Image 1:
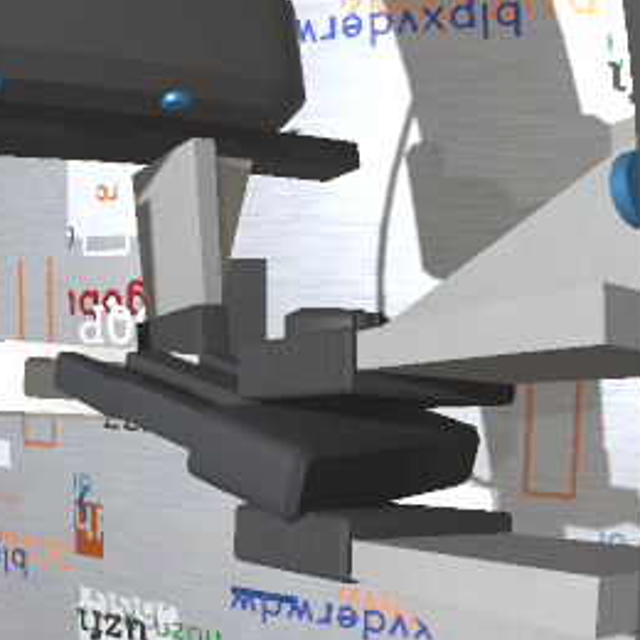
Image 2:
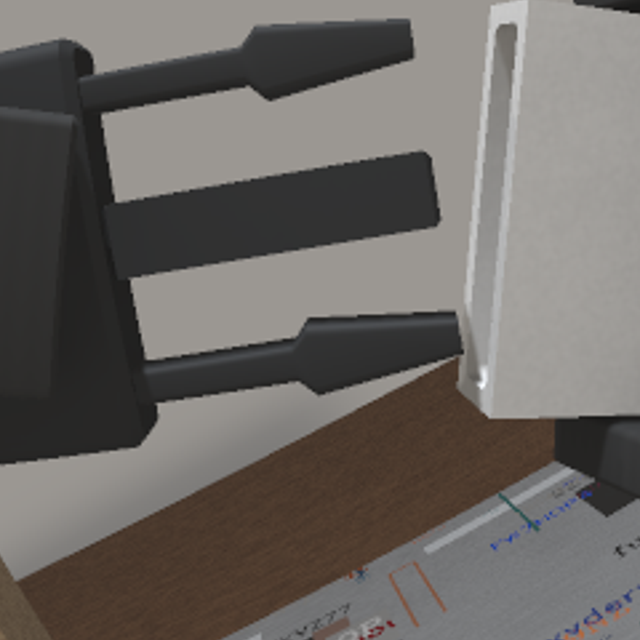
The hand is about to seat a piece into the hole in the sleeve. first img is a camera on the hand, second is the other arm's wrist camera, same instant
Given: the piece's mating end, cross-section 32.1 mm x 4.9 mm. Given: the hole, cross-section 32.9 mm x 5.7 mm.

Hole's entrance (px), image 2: [490, 206]
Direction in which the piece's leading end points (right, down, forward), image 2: [0.98, -0.16, 0.11]
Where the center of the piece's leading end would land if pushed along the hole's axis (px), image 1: [120, 367]
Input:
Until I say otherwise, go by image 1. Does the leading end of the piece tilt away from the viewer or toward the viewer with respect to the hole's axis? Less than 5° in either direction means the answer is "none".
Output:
Toward
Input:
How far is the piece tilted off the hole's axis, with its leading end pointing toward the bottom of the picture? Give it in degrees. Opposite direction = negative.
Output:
-15
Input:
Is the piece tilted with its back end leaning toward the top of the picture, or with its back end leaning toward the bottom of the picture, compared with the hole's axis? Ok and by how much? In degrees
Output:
15° down
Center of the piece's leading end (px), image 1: [139, 367]
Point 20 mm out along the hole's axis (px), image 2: [267, 193]
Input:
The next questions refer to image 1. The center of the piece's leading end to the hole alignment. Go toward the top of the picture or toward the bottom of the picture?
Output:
Down
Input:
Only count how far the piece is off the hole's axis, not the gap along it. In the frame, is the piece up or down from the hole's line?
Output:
It's up from the line in the frame.
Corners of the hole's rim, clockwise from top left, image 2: [495, 25], [518, 21], [485, 392], [465, 375]
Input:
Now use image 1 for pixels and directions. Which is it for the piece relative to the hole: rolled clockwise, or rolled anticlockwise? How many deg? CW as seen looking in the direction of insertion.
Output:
3° anticlockwise
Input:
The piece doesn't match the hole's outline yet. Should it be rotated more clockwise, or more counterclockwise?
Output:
It should be rotated more clockwise.
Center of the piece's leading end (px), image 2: [435, 186]
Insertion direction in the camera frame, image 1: [-0.54, -0.06, 0.84]
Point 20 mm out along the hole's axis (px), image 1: [201, 384]
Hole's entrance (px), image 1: [129, 382]
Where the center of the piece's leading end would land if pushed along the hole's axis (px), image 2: [499, 190]
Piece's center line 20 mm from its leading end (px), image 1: [241, 408]
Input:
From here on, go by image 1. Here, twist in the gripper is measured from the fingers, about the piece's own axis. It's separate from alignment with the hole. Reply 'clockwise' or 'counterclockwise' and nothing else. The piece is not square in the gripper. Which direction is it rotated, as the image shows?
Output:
counterclockwise
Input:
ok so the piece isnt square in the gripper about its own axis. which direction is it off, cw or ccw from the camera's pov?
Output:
ccw
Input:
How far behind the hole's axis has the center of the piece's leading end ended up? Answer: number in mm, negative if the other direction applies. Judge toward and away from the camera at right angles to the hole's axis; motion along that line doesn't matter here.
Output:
-1
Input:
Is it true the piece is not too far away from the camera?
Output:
Yes
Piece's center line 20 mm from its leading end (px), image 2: [208, 224]
